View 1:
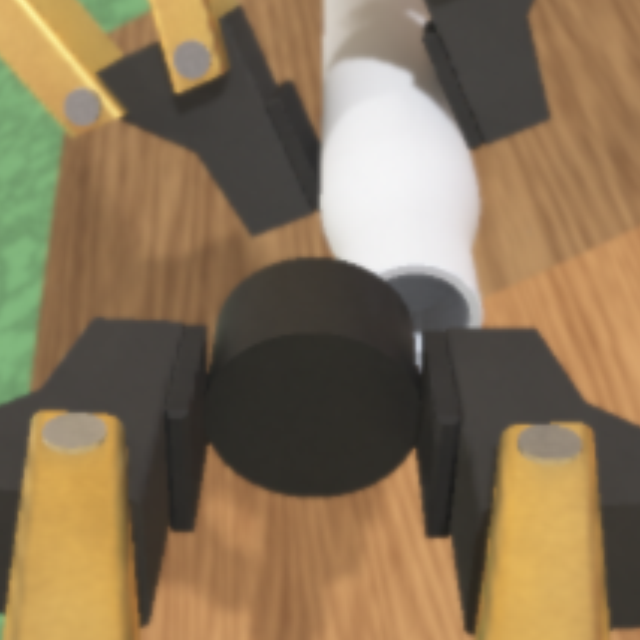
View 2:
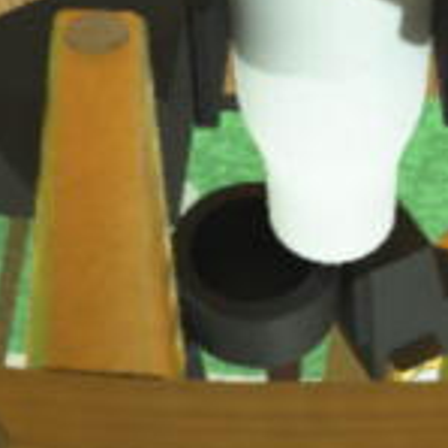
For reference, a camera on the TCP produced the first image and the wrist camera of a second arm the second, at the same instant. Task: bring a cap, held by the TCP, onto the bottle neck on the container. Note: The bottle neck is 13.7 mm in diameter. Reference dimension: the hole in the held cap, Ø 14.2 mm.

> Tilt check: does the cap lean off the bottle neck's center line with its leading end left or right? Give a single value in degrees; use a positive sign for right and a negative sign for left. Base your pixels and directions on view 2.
0.0

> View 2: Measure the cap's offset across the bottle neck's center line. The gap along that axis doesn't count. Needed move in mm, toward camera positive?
-3.0 mm

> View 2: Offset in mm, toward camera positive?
3.0 mm

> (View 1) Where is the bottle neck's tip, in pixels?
(412, 321)

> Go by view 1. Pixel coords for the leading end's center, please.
(314, 338)

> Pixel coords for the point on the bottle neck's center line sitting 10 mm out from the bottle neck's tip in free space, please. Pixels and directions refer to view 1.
(419, 386)

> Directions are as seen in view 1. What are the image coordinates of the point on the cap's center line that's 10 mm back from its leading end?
(313, 405)

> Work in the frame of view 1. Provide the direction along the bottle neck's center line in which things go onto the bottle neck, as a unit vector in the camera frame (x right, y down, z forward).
[0.02, -0.39, 0.92]

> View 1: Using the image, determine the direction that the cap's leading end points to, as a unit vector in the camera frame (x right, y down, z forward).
[0.02, -0.39, 0.92]

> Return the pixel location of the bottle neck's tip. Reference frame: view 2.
(332, 211)

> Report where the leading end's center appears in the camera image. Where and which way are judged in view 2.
(253, 247)

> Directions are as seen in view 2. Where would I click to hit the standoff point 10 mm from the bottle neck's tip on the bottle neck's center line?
(332, 256)

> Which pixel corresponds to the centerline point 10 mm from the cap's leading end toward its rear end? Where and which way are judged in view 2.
(258, 291)

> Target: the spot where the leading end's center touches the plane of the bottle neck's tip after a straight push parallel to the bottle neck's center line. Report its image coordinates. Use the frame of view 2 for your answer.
(251, 237)

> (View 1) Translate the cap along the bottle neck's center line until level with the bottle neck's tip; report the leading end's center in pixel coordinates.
(315, 325)
